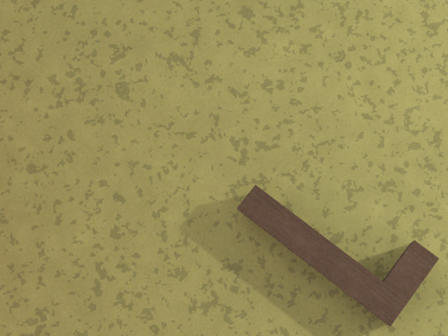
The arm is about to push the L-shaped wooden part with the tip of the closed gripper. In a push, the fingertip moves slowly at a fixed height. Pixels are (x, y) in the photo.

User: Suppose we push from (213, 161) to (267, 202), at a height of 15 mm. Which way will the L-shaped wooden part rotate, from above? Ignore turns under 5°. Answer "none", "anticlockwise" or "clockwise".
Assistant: none
